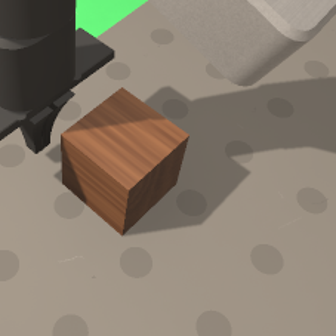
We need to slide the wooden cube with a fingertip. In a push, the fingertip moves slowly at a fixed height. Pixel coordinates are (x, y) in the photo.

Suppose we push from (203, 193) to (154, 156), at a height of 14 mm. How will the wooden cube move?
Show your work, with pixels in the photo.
In the photo, it goes mostly left.
The center of mass is at (122, 160). Projected to the push's height, it's at (121, 168).
The push's line passes above the center of mass.
Pushing left, above the center of mass, turns it counterclockwise.
Answer: It slides, and turns counterclockwise by about 25° (seen from above).
